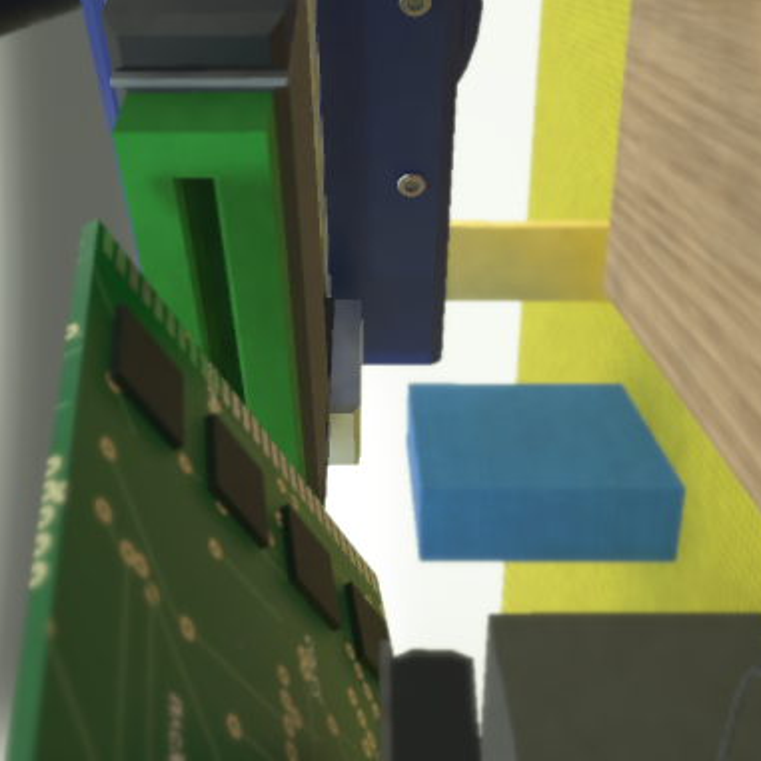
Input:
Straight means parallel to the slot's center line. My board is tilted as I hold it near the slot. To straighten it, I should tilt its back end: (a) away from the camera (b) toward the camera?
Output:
a
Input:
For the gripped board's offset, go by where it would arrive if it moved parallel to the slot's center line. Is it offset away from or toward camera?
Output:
Toward
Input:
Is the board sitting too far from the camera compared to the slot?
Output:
No
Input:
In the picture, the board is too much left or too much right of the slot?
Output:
Too much right
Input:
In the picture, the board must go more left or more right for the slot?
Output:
More left
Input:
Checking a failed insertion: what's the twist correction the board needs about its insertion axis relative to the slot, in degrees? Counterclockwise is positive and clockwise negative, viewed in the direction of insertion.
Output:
-24.5°
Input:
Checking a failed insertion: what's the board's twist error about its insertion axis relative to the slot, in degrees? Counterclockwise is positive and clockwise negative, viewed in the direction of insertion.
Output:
24.5°
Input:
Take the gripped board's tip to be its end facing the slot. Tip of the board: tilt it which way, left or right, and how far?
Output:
8.4° to the right
